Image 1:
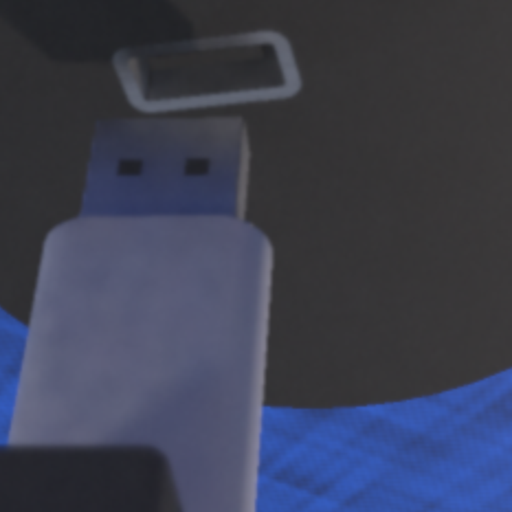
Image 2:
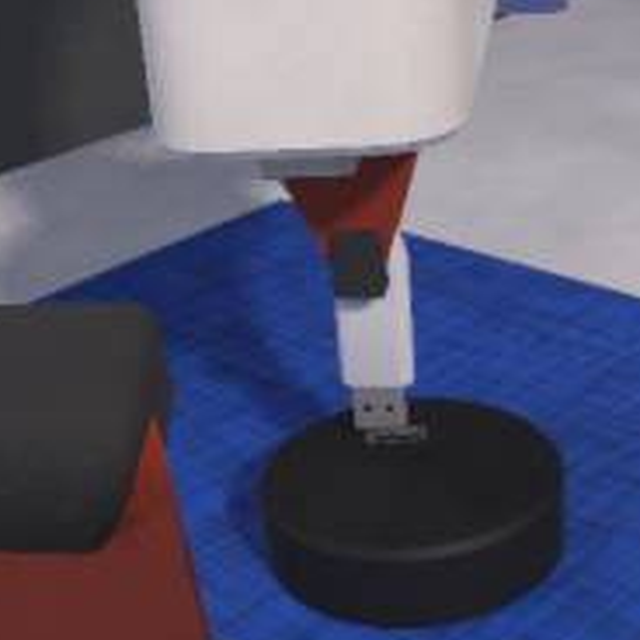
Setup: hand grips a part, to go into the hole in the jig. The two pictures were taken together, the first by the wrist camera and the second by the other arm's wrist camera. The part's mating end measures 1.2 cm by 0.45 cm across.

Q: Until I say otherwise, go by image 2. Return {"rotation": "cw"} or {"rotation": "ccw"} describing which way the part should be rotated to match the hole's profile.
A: {"rotation": "ccw"}
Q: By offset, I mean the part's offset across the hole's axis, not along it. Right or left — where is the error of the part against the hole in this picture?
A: Left
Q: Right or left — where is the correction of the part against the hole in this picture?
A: Right
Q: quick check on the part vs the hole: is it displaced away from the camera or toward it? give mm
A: toward the camera, 2.3 mm
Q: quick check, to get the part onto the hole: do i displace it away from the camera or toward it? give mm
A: away from the camera, 2.3 mm
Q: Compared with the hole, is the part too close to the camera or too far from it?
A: Too close
